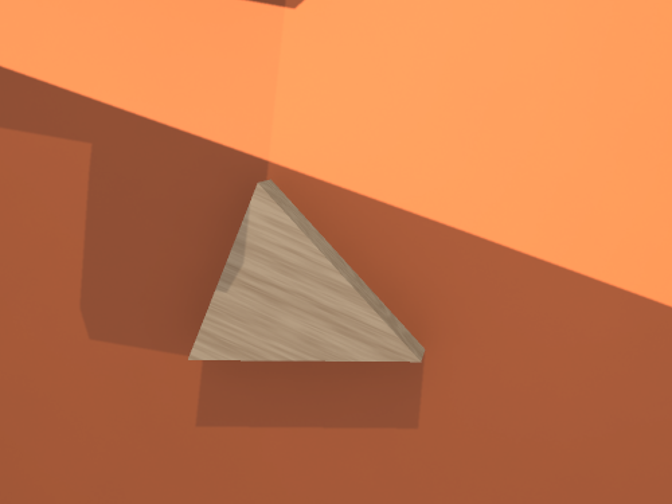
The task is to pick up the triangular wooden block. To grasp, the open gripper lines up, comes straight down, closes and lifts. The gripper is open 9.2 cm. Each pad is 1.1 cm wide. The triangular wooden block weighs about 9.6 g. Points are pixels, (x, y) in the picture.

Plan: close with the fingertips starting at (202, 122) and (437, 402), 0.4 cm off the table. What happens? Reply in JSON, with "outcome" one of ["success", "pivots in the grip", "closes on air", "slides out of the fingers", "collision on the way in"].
{"outcome": "success"}
